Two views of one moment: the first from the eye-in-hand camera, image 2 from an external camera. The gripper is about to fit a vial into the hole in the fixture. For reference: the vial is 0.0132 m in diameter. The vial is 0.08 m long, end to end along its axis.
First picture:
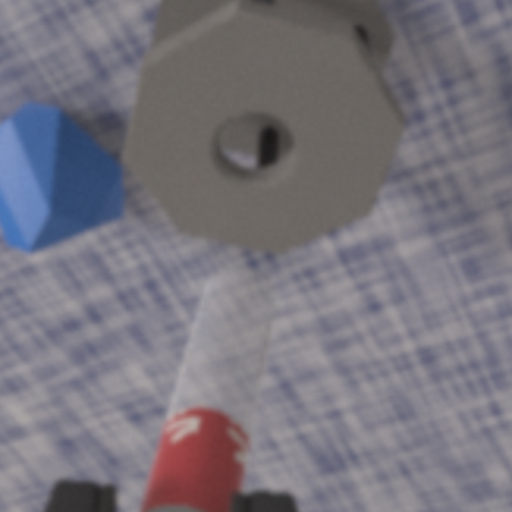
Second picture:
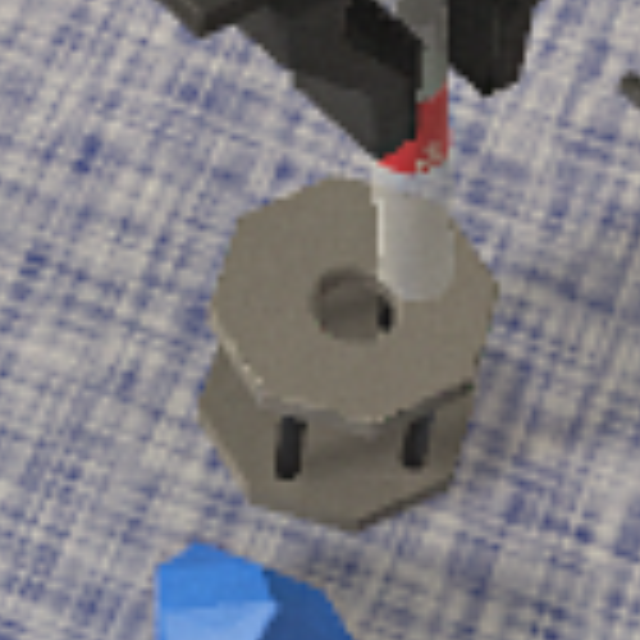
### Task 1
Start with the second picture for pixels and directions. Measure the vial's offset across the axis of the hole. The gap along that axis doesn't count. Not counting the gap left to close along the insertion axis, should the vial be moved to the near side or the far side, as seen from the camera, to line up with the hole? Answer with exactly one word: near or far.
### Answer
far
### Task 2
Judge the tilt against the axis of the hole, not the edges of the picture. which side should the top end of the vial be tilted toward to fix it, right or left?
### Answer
right
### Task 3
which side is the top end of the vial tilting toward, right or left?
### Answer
left
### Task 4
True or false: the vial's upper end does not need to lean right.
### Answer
false
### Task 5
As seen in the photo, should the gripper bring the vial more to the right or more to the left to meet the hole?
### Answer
It should bring it more to the left.
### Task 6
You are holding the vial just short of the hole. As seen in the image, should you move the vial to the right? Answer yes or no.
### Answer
No
